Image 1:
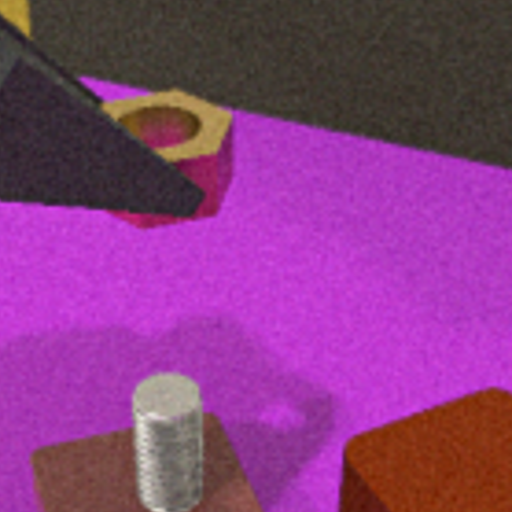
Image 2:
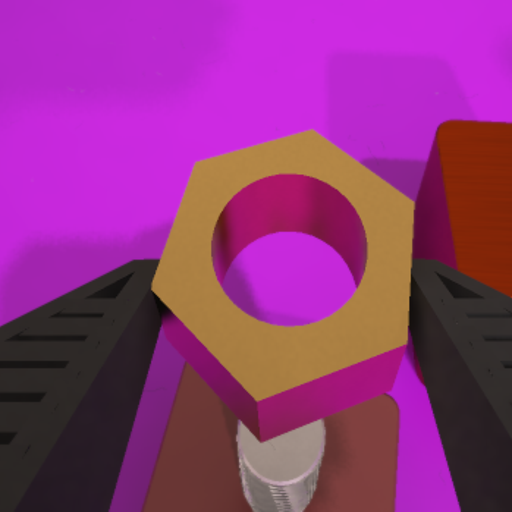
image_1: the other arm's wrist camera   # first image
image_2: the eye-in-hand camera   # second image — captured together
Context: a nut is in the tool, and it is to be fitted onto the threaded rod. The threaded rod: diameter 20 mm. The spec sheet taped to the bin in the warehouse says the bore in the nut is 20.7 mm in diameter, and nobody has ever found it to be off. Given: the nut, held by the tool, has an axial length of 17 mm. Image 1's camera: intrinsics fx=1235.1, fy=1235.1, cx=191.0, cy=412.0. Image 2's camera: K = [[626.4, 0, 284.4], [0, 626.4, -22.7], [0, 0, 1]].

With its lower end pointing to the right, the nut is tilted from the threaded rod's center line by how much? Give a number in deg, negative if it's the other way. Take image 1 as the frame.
1
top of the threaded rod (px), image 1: (167, 394)
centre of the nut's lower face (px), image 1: (161, 189)
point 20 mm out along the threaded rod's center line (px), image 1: (165, 338)
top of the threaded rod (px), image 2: (281, 429)
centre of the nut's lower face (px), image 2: (288, 297)
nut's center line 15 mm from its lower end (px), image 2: (289, 249)
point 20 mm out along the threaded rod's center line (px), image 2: (283, 399)
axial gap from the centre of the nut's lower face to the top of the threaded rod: 66.3 mm
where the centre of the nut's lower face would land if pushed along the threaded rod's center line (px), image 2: (281, 428)
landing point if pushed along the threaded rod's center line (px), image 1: (168, 394)

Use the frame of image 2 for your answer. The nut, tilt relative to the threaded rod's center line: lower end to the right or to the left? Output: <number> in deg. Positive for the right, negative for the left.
1
